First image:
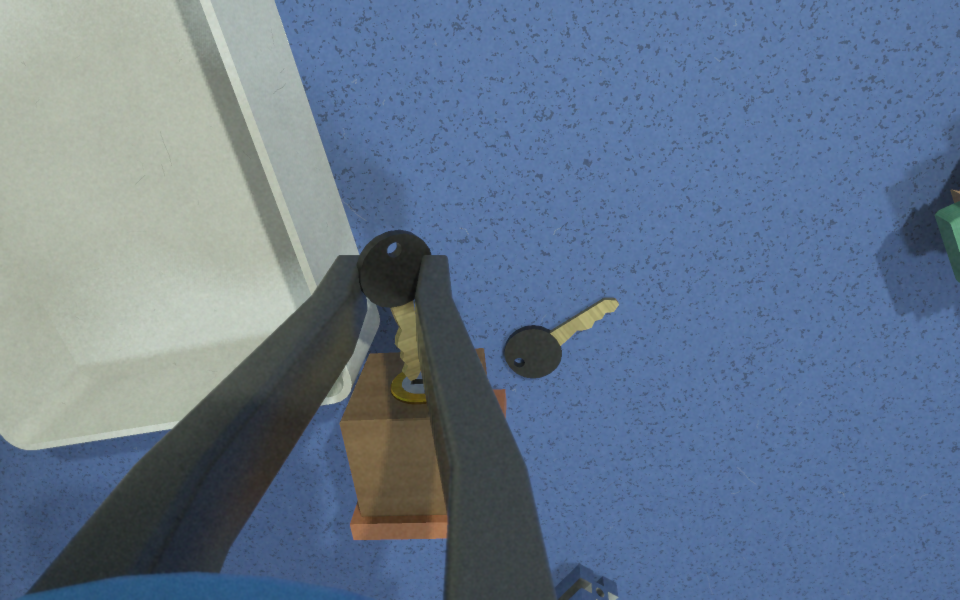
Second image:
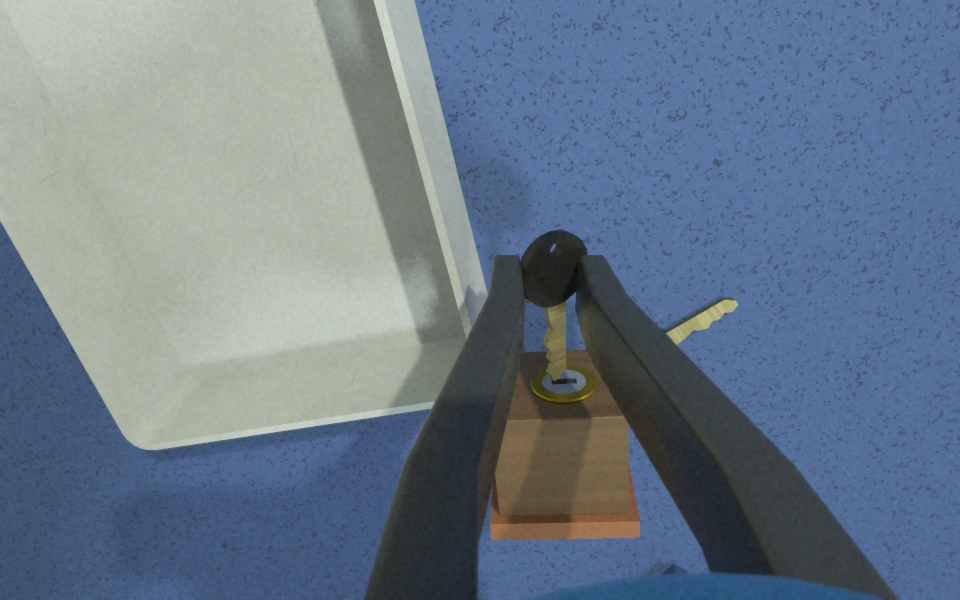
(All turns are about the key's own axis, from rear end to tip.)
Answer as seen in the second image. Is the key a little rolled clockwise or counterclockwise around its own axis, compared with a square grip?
Counterclockwise
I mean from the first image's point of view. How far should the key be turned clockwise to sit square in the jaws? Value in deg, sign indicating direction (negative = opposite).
31
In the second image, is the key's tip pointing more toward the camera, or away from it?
Away
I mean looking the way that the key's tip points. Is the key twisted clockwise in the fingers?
No
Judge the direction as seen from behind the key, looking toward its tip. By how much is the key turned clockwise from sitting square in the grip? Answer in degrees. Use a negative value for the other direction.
-31
